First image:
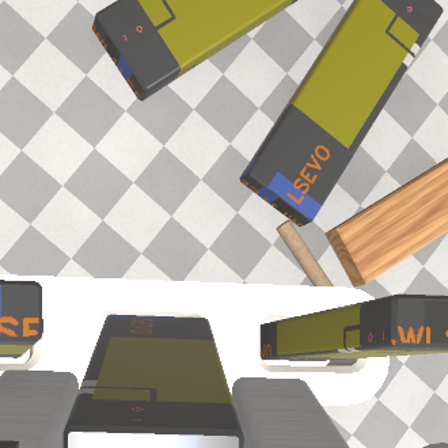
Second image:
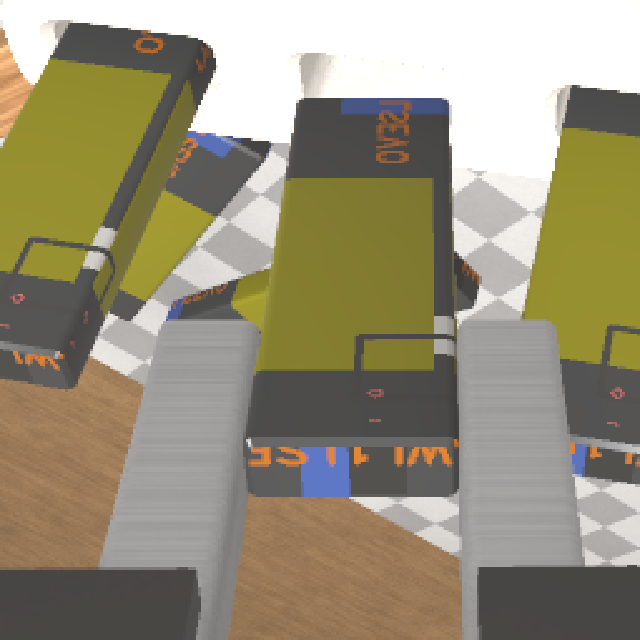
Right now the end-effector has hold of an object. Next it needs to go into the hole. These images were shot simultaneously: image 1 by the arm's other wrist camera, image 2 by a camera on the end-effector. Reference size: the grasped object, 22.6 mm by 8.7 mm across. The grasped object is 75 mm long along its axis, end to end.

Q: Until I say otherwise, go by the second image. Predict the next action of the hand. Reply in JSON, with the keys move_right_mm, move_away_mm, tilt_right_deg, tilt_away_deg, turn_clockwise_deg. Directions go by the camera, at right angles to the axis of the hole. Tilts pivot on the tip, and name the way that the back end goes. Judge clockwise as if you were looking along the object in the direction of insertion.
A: {"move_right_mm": -0.1, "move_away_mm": -0.3, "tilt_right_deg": -7, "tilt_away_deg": 19, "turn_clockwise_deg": 0}

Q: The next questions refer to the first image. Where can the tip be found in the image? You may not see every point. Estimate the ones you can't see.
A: (157, 335)

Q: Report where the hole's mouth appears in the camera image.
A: (152, 337)

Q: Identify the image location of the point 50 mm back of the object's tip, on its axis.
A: (155, 402)

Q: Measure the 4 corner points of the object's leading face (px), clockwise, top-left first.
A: (108, 316), (206, 320), (204, 352), (108, 349)

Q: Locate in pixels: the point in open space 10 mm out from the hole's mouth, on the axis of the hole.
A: (162, 334)

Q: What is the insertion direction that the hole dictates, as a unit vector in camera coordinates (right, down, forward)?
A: [-0.25, -0.03, 0.97]

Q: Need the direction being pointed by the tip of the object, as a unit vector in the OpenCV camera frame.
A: [-0.04, -0.30, 0.95]

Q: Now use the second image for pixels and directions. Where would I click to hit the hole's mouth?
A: (381, 98)

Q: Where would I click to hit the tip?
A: (373, 121)

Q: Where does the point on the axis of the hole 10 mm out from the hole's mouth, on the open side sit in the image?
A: (365, 145)

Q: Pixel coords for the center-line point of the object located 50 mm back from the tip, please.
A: (361, 328)

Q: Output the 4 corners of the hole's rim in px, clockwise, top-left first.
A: (293, 57), (465, 79), (465, 137), (302, 115)

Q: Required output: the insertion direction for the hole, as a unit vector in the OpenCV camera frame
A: [0.20, -0.77, 0.60]

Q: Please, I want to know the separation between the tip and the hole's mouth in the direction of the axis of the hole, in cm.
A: 0.48 cm

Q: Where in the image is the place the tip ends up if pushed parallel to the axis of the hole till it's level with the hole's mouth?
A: (381, 99)

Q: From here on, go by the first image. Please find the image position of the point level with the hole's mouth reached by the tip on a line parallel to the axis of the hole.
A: (152, 336)
